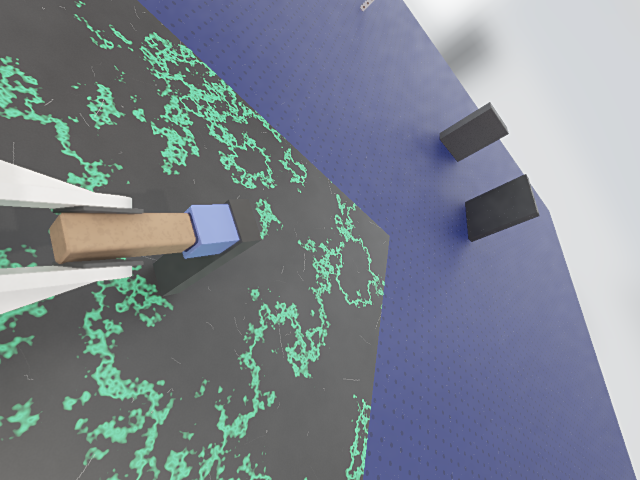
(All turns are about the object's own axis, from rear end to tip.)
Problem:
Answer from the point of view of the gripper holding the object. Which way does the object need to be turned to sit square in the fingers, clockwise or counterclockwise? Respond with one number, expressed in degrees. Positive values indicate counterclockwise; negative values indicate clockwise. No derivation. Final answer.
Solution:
-21
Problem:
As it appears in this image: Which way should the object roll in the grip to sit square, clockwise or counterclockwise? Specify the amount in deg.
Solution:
Clockwise, 21 degrees
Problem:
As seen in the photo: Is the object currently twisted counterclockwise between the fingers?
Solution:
Yes
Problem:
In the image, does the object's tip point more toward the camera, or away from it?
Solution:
Away
